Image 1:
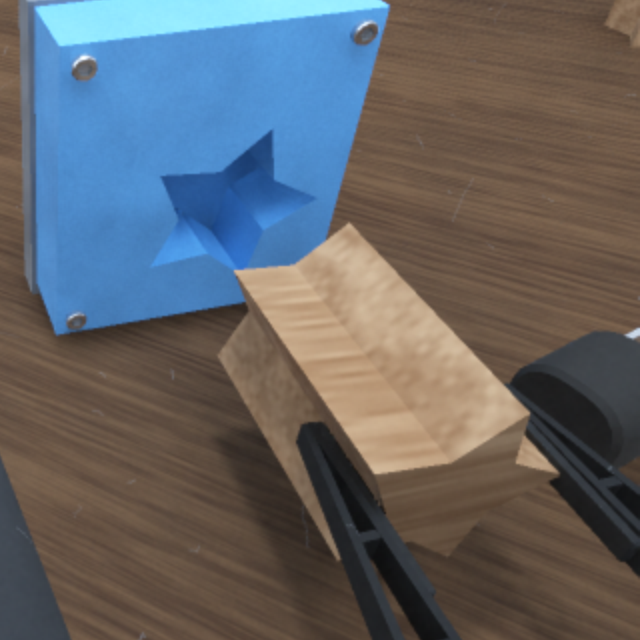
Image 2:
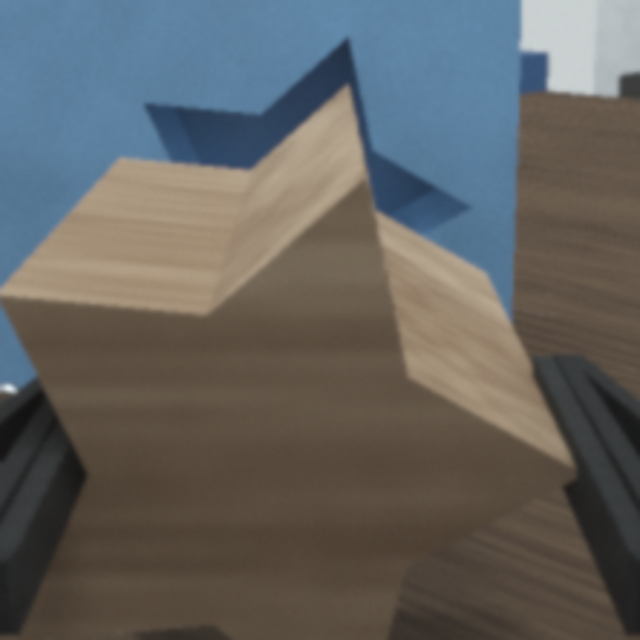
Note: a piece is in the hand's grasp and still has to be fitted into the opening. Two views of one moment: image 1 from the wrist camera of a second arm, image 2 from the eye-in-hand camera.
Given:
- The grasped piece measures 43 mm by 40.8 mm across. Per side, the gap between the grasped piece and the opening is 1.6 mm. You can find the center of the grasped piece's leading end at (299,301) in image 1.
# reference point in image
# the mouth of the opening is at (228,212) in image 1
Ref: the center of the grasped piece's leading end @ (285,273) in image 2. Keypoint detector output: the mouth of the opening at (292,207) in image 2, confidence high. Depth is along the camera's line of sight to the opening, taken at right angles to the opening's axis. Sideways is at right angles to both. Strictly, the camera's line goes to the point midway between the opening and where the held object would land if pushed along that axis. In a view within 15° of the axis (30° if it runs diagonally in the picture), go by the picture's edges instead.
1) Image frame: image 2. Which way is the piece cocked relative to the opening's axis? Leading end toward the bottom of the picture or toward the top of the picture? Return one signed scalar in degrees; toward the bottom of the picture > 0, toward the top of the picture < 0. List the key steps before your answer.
Leading end at (285,273)
50 mm back along its center line: (266,459)
If it were straight, that would be at (265,459)
The difference has a component of 0.0 px toward the top of the picture
At about 12.79 px/mm, that's 0.0 / 12.79 = 0.0 mm
Its rear end leans asin(0.0 / 50) = 0° that way
So: 0
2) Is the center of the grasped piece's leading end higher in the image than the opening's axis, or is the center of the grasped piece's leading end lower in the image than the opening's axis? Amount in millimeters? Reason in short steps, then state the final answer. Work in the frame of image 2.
Leading end at (285,273), opening at (292,207)
Gap along the axis ≈ 36.9 mm
Pushed straight in, it lands at (293,203)
Its miss has a component of 4.6 px toward the top of the picture
Scale that way ≈ 6.82 px/mm
Offset = 4.6 / 6.82 = 0.7 mm
So: higher, 0.7 mm
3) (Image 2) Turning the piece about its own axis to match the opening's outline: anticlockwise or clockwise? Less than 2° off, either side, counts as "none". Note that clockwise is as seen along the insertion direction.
none
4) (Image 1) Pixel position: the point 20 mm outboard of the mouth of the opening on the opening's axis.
(263,258)
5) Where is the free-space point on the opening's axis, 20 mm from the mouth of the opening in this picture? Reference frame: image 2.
(288,242)
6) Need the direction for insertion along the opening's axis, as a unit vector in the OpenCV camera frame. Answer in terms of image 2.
[0.00, -0.21, 0.98]
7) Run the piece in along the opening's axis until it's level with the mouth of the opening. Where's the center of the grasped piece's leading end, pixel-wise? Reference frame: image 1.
(229,209)
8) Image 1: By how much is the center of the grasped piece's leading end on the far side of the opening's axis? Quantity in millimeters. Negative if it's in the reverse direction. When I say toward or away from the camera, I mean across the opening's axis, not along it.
-0.4
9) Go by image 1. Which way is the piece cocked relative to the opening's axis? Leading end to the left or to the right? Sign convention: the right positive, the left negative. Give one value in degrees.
0
